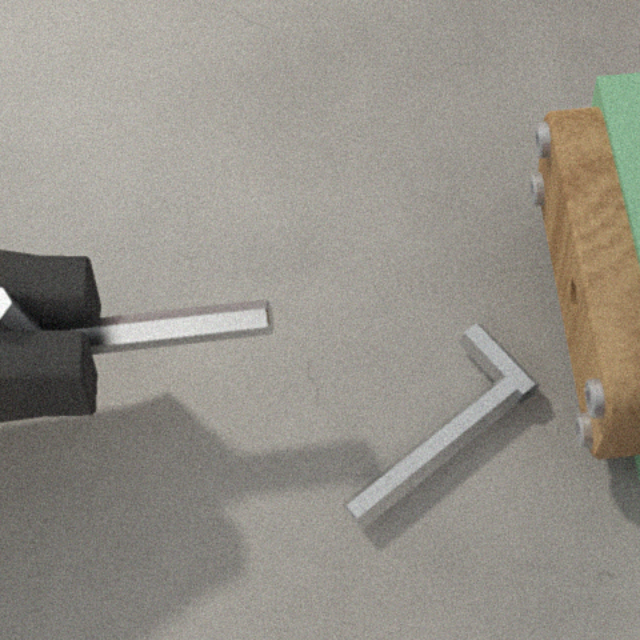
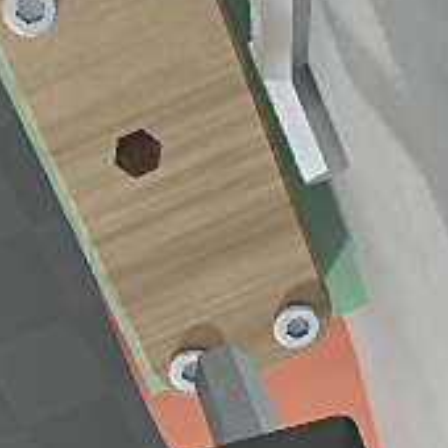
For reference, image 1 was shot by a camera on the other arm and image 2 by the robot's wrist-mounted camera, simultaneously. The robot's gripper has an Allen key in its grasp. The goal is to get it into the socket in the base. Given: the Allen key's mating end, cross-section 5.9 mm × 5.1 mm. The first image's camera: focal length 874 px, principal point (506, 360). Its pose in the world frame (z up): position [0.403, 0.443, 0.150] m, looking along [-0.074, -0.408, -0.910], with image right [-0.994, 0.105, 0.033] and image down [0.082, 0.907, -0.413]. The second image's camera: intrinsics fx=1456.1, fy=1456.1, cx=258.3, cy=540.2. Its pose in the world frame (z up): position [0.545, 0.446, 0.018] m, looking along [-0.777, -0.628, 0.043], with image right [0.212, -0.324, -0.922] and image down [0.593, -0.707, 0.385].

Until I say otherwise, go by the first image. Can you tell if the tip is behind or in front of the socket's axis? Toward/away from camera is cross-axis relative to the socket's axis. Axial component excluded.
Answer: Behind

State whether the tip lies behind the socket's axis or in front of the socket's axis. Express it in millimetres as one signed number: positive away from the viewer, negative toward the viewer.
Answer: 1.3

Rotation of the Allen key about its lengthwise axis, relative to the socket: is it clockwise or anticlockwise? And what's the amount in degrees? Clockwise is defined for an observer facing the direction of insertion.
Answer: 0°

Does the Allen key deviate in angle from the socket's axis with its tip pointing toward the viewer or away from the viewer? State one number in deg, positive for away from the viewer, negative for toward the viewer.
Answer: 0
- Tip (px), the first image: (271, 316)
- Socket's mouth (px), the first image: (573, 295)
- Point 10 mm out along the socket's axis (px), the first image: (515, 302)
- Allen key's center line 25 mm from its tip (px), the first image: (114, 334)
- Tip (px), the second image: (222, 369)
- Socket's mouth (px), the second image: (138, 153)
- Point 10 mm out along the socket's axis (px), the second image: (149, 185)
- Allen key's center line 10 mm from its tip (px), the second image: (242, 423)
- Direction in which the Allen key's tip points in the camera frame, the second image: [-0.20, -0.56, 0.80]
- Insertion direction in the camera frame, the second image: [-0.20, -0.56, 0.80]
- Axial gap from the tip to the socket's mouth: 50.3 mm
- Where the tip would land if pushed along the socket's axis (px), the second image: (147, 172)
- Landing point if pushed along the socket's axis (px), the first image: (571, 283)
